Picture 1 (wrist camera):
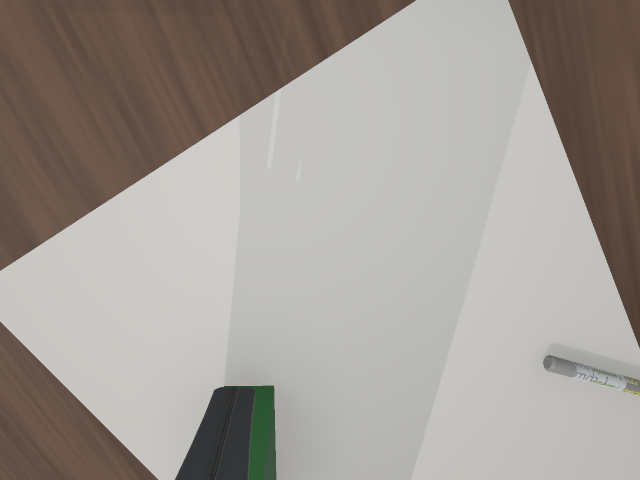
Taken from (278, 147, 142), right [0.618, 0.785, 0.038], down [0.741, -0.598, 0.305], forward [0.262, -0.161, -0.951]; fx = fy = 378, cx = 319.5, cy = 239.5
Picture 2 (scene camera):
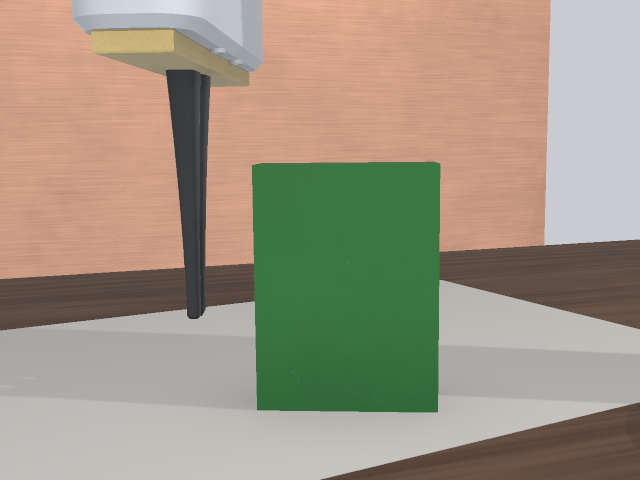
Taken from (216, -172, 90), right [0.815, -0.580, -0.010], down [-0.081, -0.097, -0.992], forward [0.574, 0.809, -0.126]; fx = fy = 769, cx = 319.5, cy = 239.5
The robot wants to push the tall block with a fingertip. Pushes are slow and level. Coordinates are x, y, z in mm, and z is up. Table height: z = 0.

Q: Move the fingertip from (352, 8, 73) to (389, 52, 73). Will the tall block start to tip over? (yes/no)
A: yes
